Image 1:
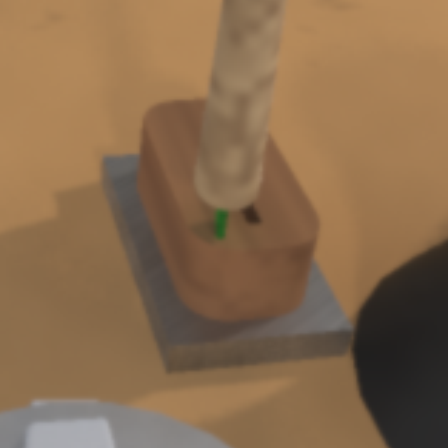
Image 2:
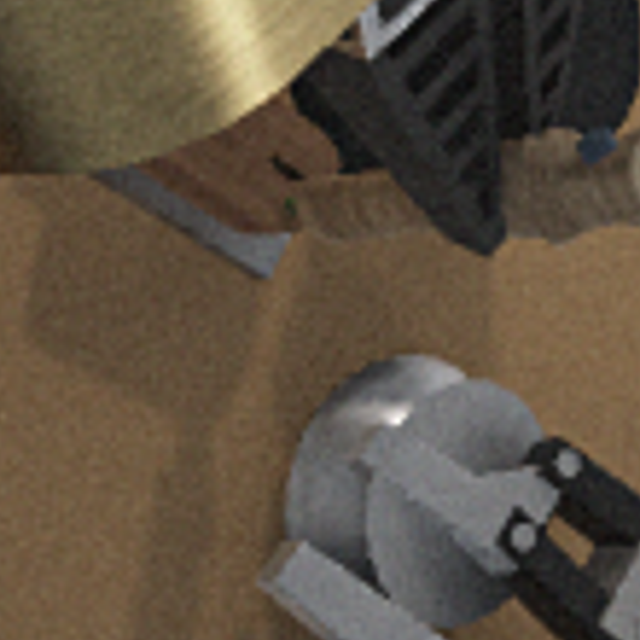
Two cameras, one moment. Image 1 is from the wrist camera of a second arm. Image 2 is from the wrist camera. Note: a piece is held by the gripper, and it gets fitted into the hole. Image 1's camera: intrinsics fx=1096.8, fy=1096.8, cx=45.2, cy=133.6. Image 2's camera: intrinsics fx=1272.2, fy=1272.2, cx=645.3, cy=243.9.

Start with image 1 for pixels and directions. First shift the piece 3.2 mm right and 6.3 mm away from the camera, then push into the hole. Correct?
No. Twist the piece 18° counterclockwise, as seen from its back end. Then make that move, and slide it straight in.

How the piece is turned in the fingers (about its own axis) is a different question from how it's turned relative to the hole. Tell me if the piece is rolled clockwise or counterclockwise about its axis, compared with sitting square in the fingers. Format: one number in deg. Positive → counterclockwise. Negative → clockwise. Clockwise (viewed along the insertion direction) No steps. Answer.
0
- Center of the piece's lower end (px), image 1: (219, 226)
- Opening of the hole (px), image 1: (247, 207)
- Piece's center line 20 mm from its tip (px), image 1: (239, 95)
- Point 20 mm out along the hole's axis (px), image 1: (269, 82)
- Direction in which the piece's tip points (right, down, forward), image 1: [-0.04, 0.85, 0.53]
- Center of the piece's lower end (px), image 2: (297, 213)
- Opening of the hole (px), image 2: (287, 170)
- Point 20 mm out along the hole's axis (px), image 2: (363, 162)
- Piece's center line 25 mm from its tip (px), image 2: (391, 203)
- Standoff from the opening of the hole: 0.8 mm
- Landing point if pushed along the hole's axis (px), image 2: (294, 213)
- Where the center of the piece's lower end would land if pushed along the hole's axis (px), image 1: (219, 231)

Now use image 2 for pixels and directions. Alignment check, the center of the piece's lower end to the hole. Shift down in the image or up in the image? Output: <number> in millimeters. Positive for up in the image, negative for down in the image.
7.0

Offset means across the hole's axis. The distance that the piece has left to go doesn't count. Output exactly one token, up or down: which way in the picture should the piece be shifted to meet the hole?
up

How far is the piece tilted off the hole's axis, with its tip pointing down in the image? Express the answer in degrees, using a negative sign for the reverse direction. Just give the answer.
1

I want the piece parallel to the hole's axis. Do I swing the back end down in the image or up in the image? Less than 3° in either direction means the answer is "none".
none
